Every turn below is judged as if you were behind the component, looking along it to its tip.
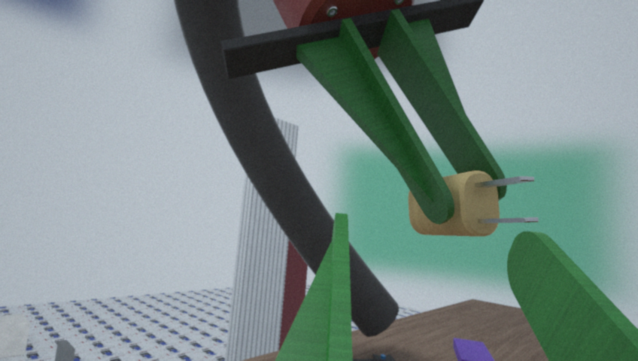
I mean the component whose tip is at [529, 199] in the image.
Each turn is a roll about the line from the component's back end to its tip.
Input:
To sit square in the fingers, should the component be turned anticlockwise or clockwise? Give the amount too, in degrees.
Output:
Clockwise, 17 degrees
